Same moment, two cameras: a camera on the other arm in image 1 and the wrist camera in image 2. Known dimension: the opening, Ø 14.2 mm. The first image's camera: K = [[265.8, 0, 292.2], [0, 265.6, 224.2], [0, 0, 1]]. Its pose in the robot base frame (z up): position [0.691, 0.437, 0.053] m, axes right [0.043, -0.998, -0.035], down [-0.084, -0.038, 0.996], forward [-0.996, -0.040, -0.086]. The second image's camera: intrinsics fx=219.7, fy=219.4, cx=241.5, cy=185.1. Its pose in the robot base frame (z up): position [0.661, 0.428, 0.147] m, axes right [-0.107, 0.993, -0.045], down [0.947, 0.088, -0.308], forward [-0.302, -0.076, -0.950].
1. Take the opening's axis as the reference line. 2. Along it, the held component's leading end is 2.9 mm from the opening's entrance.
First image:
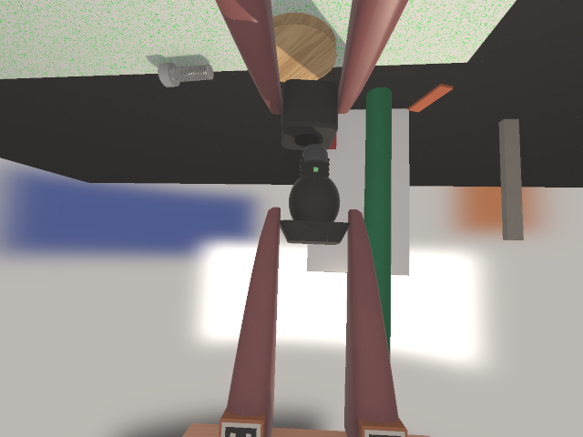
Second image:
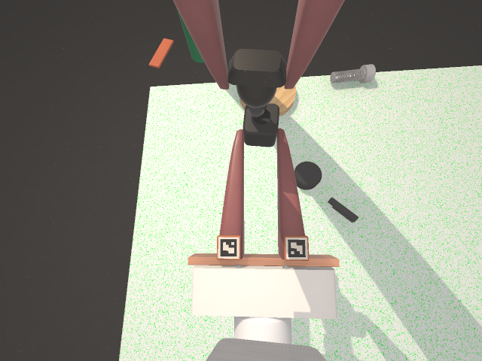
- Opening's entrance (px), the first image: (306, 140)
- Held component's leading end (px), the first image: (315, 148)
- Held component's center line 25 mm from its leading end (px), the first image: (314, 192)
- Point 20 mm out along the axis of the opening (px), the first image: (305, 176)
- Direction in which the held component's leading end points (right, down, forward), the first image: [0.03, -0.99, 0.17]
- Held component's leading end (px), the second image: (256, 111)
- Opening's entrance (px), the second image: (261, 116)
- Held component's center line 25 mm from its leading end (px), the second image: (256, 90)
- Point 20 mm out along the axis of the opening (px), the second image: (262, 101)
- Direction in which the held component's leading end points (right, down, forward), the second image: [0.05, 0.23, 0.97]
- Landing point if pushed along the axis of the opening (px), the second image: (256, 113)
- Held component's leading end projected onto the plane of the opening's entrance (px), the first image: (315, 143)
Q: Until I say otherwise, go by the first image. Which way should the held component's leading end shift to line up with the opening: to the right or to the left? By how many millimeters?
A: 4.6 mm left
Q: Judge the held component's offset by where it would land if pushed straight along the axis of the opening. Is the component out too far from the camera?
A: Yes
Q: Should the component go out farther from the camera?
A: No
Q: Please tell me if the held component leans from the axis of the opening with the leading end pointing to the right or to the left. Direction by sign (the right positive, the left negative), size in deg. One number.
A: 0.0
